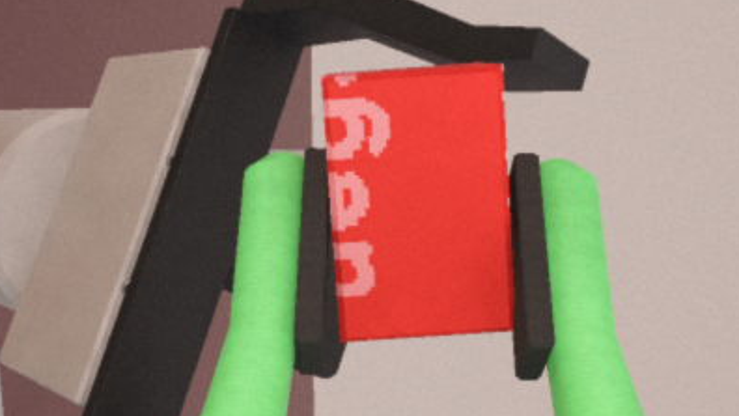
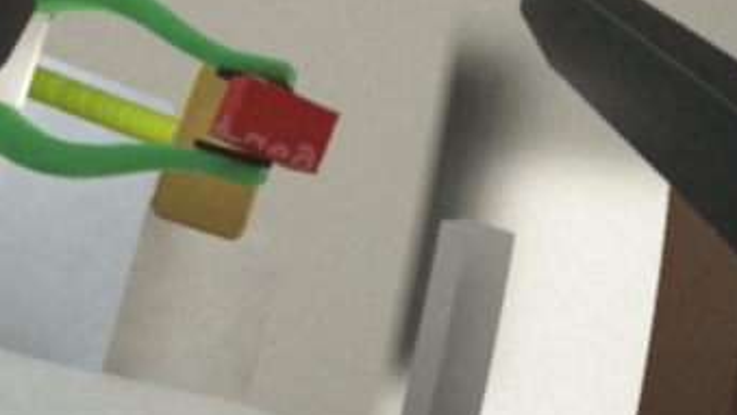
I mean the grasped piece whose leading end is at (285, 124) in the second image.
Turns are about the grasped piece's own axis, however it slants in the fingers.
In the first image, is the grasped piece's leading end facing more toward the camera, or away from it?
away
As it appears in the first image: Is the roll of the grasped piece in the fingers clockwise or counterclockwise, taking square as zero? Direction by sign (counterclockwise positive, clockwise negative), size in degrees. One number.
+5
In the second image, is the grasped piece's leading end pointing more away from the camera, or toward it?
toward
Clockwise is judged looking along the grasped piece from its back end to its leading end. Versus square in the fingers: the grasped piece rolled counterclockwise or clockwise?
counterclockwise
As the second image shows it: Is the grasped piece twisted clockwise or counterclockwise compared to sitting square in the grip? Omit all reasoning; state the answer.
clockwise
